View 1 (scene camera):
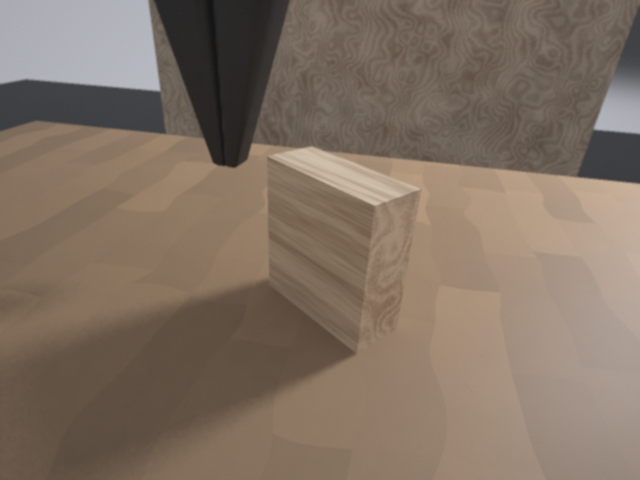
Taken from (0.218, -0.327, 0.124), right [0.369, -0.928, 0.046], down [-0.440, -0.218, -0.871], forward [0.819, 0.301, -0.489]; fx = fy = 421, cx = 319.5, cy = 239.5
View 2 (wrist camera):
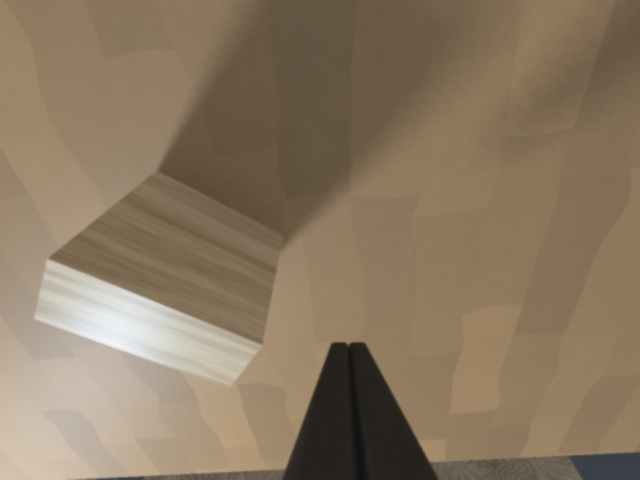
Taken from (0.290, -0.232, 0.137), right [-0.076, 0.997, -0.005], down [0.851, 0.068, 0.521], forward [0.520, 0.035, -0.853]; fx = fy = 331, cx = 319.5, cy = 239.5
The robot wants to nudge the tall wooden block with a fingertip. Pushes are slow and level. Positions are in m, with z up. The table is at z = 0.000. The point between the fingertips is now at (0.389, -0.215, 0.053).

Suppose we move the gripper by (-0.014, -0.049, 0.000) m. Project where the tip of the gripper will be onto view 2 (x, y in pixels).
(212, 317)

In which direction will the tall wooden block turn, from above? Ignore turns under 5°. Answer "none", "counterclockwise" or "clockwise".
none

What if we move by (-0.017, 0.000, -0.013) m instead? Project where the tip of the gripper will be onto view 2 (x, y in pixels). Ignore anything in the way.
(350, 294)

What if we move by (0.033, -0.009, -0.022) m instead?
(317, 359)
